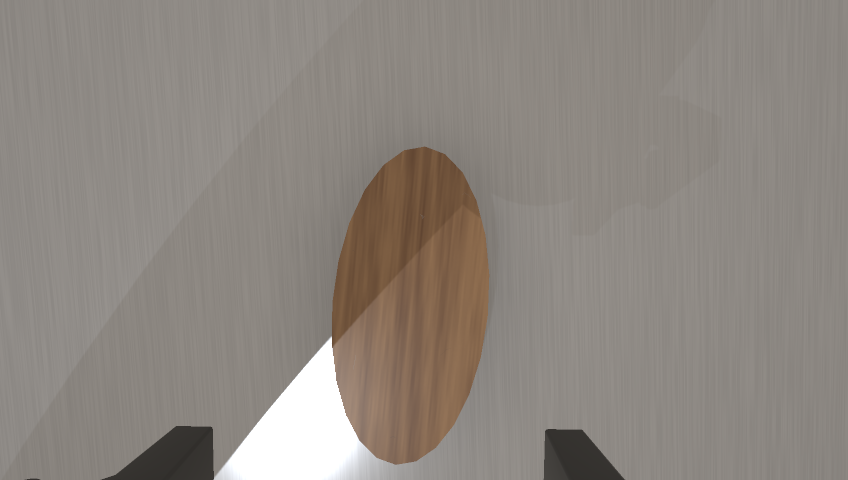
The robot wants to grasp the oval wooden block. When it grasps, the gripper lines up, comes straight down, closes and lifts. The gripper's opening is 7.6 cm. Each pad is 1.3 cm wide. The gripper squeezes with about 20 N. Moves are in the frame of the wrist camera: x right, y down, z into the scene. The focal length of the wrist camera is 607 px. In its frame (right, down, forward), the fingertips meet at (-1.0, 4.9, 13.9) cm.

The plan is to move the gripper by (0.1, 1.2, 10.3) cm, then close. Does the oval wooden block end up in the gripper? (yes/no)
yes

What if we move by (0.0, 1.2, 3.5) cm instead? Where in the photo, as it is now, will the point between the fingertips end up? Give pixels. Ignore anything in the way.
(387, 453)

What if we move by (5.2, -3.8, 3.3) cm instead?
(569, 280)

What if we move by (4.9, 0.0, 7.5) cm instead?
(533, 379)

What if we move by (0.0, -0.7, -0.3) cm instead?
(377, 430)

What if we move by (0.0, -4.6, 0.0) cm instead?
(378, 254)

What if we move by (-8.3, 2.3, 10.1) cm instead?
(188, 424)

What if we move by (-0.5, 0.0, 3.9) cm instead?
(370, 408)

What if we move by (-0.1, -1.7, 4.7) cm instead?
(386, 344)
